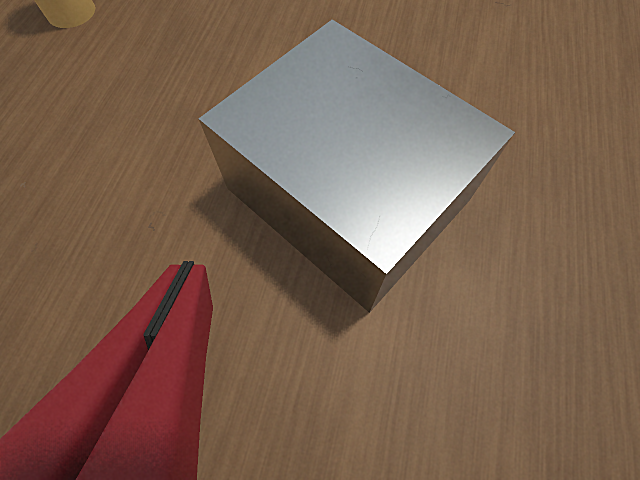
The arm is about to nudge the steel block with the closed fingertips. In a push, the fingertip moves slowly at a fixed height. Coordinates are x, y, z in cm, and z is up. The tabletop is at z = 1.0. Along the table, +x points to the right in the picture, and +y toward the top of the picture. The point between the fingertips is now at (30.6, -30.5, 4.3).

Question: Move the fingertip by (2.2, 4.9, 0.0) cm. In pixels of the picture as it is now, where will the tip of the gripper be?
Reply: (285, 130)

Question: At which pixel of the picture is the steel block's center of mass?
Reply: (350, 164)

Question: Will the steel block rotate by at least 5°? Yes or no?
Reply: Yes

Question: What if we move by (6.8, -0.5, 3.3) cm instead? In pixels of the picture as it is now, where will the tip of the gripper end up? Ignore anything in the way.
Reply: (531, 248)

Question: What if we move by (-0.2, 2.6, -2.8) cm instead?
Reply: (222, 237)

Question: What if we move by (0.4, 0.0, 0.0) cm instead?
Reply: (208, 283)
